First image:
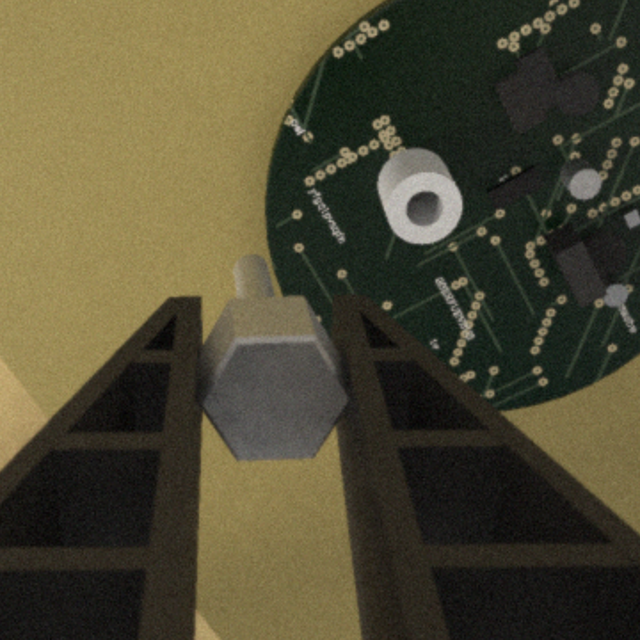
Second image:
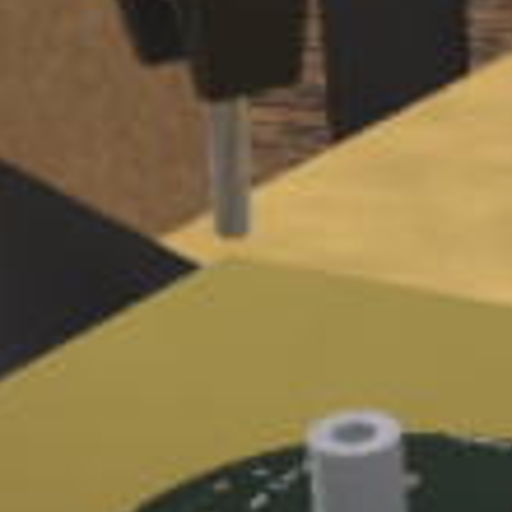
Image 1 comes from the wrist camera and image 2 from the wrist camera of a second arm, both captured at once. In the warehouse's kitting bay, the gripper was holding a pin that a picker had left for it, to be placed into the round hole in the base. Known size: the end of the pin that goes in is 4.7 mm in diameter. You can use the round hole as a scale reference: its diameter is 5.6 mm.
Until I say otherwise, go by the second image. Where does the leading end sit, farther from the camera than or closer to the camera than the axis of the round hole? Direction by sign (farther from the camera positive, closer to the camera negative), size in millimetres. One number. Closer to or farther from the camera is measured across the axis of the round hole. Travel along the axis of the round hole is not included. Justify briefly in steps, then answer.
The second image: leading end at (232, 234), round hole at (353, 432)
The first image: leading end at (250, 269), round hole at (424, 208)
Let g be the gap along the axis, d the offset away from the second image's camera, and s the offset to the right in the second image
s ≈ -12.1 mm
In the second image it looks 26.5 mm out along the axis: 0.89 g + 0.46 d + 0.02 s = 26.5
In the first image it looks -2.3 mm out along the axis: 0.37 g - 0.69 d - 0.62 s = -2.3
Solving: g = 17.8 mm, d = 23.7 mm
Answer: 23.7
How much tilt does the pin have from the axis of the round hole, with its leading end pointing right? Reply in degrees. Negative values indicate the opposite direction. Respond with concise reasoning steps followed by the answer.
Leading end at (232, 234)
10 mm back along its center line: (229, 158)
If it were straight, that would be at (222, 158)
The difference has a component of 6.7 px right
At about 8.25 px/mm, that's 6.7 / 8.25 = 0.8 mm
Its tail end leans asin(0.8 / 10) = 5° that way, so its leading end points left
Answer: -5
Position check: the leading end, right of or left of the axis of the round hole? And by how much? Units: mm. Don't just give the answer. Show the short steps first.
Leading end at (232, 234), round hole at (353, 432)
Gap along the axis ≈ 17.9 mm
Pushed straight in, it lands at (248, 361)
Its miss has a component of 97.0 px left
Scale that way ≈ 8.04 px/mm
Offset = 97.0 / 8.04 = 12.1 mm
Answer: Left, 12.1 mm
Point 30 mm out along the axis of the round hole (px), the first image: (459, 288)
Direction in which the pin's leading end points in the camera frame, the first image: [-0.04, -0.42, 0.91]
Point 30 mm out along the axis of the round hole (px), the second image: (331, 197)
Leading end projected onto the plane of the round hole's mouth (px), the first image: (249, 223)
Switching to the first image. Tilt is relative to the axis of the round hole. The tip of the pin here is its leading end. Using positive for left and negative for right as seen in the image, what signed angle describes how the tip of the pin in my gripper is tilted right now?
4°
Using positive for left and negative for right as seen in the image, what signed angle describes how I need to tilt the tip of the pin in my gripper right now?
-4°
